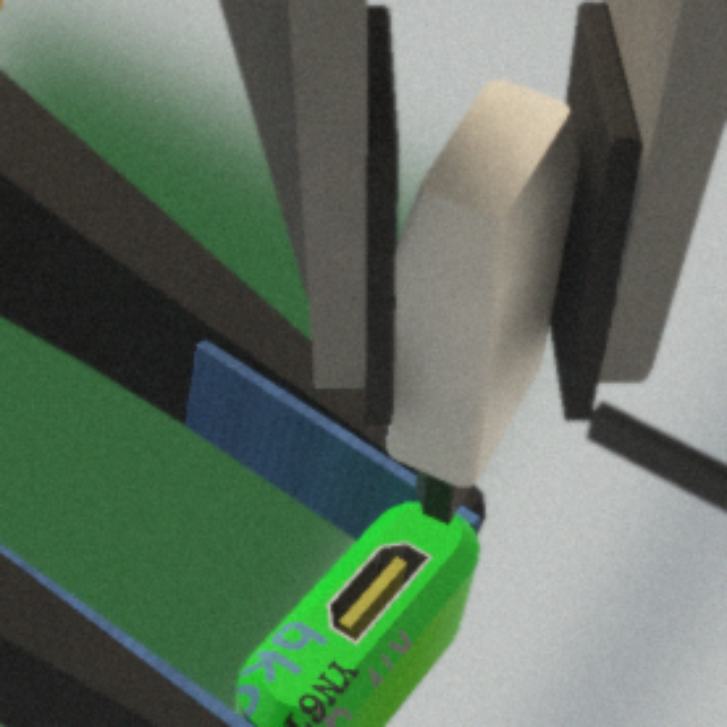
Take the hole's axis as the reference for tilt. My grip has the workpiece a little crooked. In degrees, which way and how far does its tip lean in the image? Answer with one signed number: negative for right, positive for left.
-4°

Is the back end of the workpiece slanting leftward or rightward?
It slants leftward.

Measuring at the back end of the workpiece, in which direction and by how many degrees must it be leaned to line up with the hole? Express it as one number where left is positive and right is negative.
-4°

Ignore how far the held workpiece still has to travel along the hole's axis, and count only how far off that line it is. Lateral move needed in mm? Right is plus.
-5.7 mm

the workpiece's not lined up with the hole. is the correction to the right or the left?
to the left

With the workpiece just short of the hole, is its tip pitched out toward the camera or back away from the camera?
Back away from the camera

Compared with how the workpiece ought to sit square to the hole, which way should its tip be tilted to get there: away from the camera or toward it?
Toward it

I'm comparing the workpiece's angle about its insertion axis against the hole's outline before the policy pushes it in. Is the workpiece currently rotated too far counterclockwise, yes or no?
Yes.

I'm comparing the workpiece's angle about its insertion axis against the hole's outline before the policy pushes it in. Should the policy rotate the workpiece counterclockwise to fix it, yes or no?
No.
